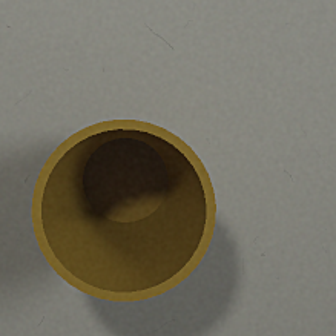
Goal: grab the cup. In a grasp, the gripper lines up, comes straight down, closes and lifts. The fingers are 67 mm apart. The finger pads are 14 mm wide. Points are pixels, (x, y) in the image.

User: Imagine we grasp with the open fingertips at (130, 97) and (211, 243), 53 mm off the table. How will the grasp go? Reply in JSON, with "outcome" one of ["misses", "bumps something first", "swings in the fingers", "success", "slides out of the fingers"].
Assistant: {"outcome": "success"}
